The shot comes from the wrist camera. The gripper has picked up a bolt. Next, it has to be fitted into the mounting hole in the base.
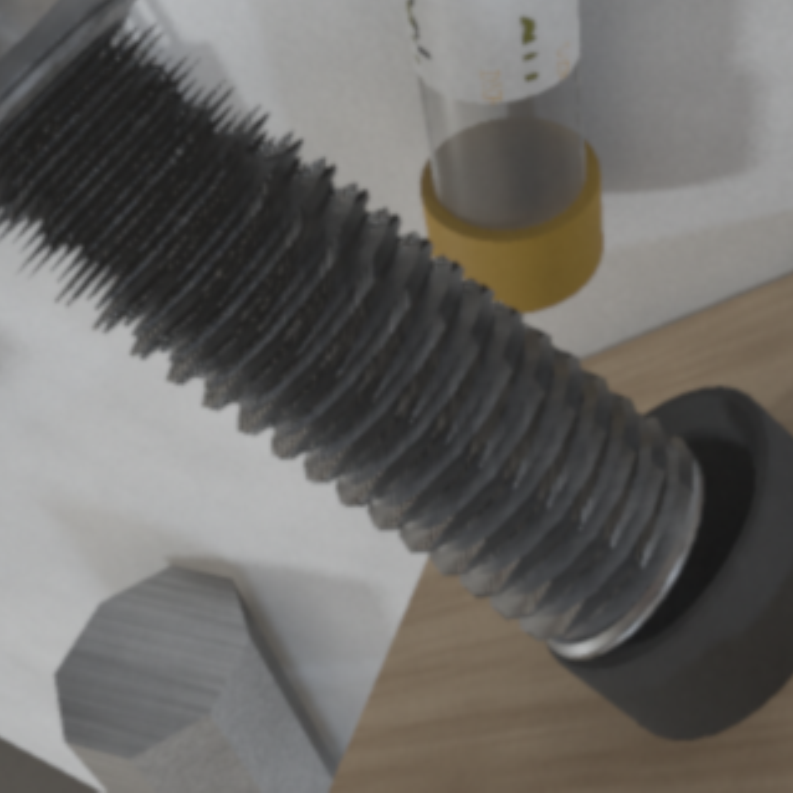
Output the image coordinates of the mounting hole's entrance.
(649, 516)
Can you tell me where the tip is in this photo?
(625, 547)
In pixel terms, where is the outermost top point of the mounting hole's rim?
(718, 418)
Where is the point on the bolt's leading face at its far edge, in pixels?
(588, 513)
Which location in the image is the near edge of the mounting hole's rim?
(707, 561)
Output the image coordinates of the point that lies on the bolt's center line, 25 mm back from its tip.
(401, 379)
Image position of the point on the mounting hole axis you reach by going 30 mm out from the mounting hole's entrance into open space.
(407, 310)
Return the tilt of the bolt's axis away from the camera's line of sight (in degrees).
60°
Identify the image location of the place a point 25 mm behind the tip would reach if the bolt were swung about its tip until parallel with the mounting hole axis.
(413, 372)
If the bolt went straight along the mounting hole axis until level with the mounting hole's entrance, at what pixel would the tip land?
(645, 564)
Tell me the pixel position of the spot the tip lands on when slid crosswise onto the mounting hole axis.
(630, 500)
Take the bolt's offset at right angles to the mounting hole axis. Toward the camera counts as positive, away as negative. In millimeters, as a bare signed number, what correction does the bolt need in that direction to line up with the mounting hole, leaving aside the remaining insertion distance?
-3.8
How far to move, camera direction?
3.8 mm away from the camera.
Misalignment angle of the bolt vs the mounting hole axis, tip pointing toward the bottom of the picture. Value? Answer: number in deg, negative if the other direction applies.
-2
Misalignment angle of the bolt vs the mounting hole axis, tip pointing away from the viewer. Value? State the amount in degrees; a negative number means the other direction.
-3
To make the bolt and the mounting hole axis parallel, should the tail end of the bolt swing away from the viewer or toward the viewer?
Toward
